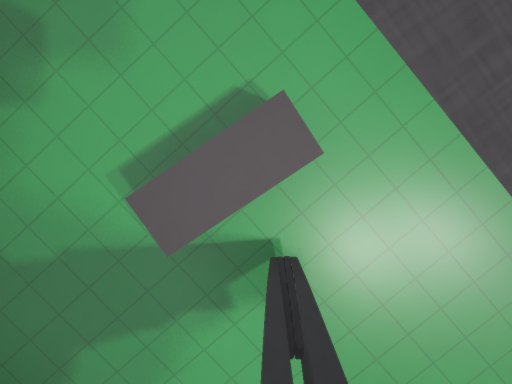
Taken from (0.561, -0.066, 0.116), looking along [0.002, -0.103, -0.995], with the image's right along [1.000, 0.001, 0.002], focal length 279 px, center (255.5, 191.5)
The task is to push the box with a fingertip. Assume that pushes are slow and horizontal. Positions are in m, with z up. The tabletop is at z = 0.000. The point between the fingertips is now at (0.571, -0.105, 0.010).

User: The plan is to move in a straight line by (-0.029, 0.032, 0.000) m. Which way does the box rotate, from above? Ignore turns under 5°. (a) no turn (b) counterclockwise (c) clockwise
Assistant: c

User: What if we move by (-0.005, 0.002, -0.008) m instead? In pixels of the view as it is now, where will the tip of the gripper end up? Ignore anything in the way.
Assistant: (268, 251)

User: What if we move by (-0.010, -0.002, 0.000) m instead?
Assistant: (256, 268)
